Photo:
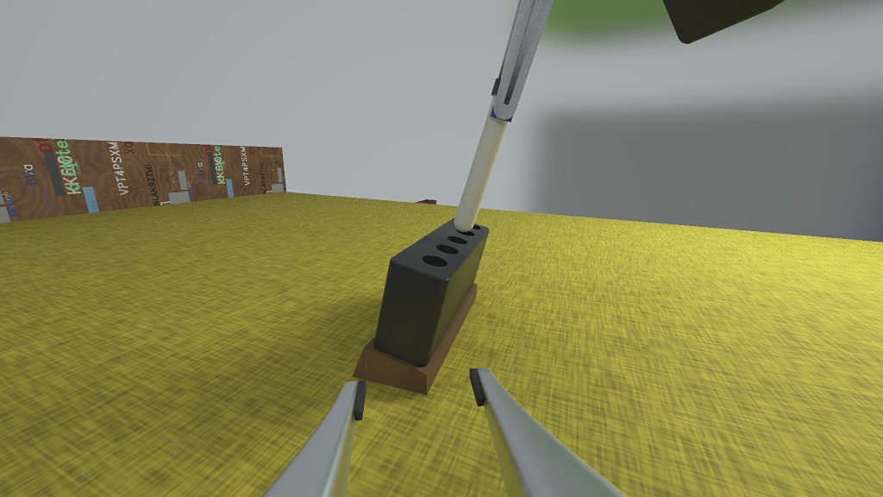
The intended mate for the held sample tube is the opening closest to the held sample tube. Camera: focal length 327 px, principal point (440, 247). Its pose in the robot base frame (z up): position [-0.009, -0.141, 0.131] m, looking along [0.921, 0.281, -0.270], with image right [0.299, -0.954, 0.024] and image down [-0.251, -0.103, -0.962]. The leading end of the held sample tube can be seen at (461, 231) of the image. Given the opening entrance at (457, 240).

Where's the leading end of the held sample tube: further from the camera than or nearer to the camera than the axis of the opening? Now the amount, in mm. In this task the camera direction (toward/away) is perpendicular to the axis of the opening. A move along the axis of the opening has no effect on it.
Unclear from this view: probably between 6.0 mm nearer and 4.0 mm further. I'd look again from closer, or from another side.
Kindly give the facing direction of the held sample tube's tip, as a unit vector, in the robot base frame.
[0.00, 0.27, -0.96]
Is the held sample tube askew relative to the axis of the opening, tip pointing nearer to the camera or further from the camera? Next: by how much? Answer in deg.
0°
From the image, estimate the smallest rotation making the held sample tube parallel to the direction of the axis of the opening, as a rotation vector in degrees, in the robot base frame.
[-3, 0, 0]
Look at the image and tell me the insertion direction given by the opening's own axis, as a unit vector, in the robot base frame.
[0.00, 0.22, -0.98]
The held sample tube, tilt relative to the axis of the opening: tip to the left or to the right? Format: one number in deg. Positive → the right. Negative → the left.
-3
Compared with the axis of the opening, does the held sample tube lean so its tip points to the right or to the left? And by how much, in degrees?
3° left
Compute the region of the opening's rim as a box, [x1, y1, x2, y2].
[447, 236, 467, 244]
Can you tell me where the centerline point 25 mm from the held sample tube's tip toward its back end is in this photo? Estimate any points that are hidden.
(472, 197)
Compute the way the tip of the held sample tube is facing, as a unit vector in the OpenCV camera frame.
[-0.28, 0.90, 0.33]
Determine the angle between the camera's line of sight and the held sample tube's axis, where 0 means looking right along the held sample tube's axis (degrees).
74
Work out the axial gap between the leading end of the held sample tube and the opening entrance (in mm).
8.0
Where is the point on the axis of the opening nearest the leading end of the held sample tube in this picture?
(460, 229)
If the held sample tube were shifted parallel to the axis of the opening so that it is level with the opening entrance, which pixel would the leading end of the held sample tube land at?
(458, 241)
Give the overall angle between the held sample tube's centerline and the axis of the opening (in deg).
3
